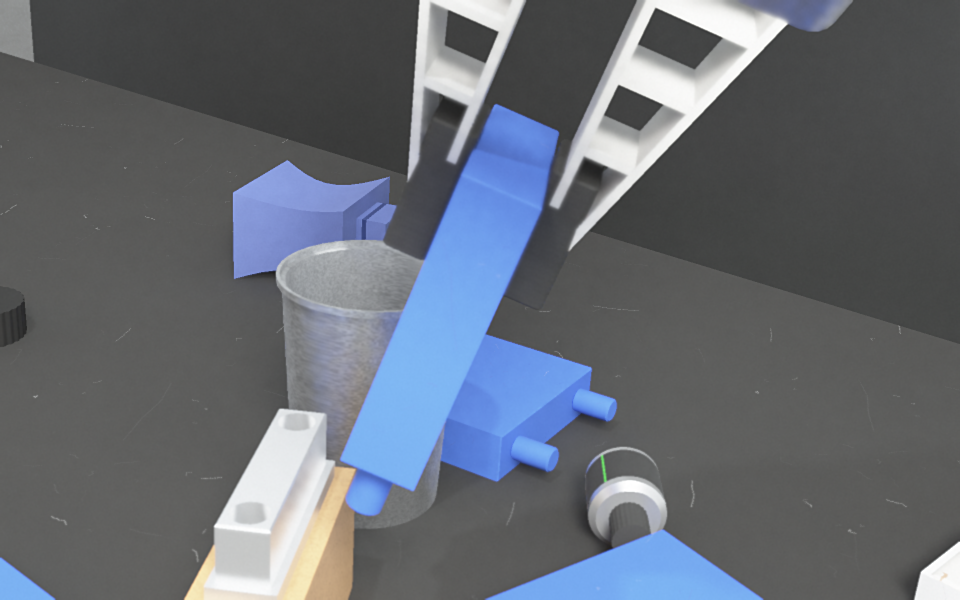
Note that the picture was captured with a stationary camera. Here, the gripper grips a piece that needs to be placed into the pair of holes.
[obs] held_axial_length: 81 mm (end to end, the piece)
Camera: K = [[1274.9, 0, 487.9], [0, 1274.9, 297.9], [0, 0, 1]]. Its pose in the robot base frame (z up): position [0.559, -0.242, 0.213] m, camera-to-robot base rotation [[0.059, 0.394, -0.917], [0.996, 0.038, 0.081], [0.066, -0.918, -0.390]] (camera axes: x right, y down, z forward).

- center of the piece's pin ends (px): (380, 459)
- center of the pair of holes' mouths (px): (275, 464)
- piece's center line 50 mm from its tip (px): (460, 276)
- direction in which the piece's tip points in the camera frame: [-0.38, 0.85, 0.36]
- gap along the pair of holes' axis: 3.7 mm
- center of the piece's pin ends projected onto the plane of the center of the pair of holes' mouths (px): (379, 473)
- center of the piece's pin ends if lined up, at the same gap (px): (275, 450)
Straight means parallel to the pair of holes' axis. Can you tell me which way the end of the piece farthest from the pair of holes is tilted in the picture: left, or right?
Right
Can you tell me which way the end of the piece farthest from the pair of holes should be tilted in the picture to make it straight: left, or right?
Left
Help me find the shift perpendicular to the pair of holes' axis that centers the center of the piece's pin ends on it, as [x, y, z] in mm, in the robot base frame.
[-2.7, -24.6, 0.0]
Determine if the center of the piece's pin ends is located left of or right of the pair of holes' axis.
right
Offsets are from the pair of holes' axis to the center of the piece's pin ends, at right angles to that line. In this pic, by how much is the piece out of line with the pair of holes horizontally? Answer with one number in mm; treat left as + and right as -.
-24.5 mm
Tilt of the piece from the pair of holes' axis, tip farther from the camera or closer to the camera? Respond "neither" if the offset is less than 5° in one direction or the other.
neither
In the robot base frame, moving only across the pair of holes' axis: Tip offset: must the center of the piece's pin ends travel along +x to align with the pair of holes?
no
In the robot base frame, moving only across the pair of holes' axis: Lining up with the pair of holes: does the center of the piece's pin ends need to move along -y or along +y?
-y
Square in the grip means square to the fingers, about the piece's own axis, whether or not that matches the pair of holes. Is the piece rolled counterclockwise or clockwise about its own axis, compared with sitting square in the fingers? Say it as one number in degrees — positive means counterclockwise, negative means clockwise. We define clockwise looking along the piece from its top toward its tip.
0
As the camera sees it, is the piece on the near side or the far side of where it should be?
the near side
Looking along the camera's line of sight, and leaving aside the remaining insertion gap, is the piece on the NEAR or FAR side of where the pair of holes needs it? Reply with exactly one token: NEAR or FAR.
NEAR
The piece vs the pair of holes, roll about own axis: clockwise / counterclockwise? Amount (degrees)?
0°
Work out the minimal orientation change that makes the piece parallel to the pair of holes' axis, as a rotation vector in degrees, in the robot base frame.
[19, -1, 0]
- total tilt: 19°
